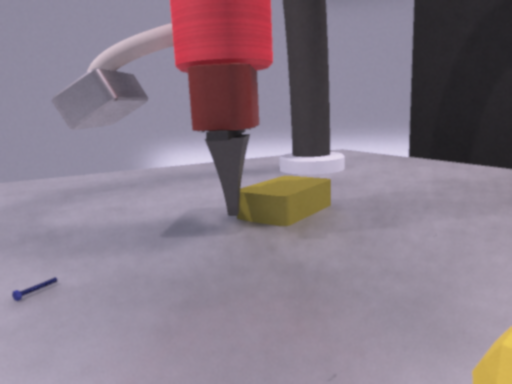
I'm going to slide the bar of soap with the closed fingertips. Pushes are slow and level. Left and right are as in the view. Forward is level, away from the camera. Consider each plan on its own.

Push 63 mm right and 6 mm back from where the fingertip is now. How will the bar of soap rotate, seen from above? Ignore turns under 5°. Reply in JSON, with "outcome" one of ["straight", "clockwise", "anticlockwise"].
{"outcome": "anticlockwise"}

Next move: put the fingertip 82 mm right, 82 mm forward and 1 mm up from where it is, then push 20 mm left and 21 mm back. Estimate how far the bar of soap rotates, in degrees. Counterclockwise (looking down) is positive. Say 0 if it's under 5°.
0

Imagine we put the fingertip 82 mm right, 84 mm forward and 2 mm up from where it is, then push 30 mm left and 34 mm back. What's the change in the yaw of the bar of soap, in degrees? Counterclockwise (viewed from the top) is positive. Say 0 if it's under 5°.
0

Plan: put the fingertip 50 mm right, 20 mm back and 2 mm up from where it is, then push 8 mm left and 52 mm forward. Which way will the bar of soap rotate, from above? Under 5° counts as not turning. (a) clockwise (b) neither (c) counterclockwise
a

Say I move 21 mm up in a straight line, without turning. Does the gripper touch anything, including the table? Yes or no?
No

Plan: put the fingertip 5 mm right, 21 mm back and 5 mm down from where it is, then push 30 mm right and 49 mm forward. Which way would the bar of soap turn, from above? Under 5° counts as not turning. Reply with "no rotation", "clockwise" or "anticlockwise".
no rotation

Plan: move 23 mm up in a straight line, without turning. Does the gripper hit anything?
No.
